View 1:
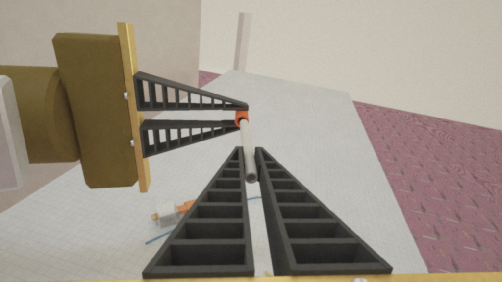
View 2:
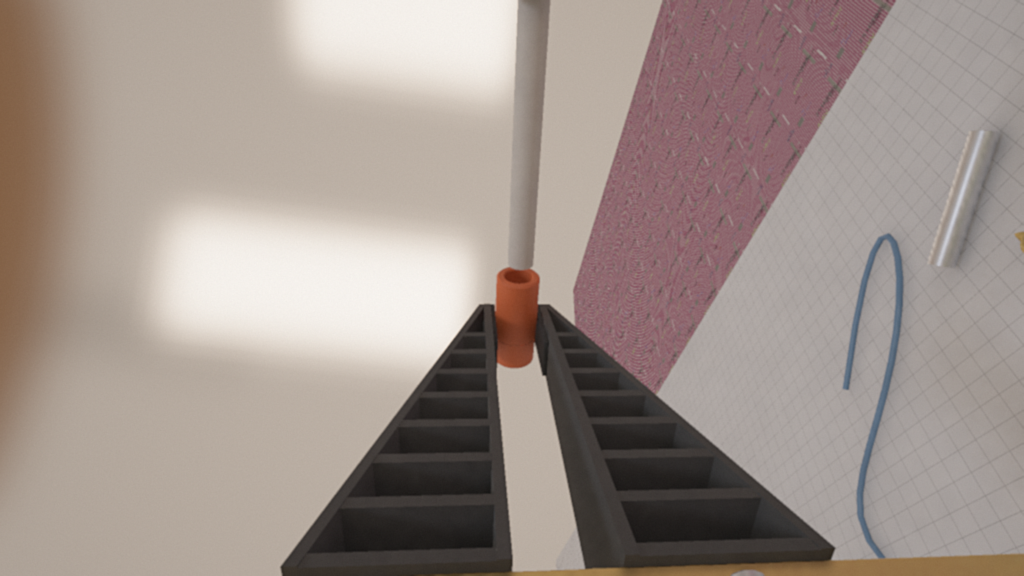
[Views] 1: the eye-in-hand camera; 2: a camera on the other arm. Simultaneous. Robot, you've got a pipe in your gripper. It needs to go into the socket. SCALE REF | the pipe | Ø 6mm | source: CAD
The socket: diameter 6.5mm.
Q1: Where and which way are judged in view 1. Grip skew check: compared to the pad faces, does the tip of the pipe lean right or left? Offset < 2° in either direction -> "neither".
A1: neither
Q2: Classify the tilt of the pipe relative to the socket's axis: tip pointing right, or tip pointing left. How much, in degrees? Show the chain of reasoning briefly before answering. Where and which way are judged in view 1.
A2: Tip at (243, 123)
50 mm back along its center line: (247, 153)
If it were straight, that would be at (244, 153)
The difference has a component of 3.3 px right
At about 1.84 px/mm, that's 3.3 / 1.84 = 1.8 mm
Its back end leans asin(1.8 / 50) = 2° that way, so its tip points left
Answer: 2° left
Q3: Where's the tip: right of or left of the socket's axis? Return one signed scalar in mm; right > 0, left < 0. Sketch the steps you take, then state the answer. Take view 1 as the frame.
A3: Tip at (243, 123), socket at (241, 121)
Gap along the axis ≈ 2.4 mm
Pushed straight in, it lands at (243, 122)
Its miss has a component of 2.0 px right
Scale that way ≈ 1.36 px/mm
Offset = 2.0 / 1.36 = 1.5 mm
Answer: 1.5
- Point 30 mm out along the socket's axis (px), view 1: (241, 137)
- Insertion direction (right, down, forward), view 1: [-0.04, -0.40, 0.92]
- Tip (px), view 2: (520, 263)
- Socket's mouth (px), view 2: (518, 275)
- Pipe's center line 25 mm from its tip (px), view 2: (525, 157)
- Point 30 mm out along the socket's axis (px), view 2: (526, 148)
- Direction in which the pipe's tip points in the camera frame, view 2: [-0.04, 0.87, 0.49]
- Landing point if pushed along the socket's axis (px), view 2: (519, 272)
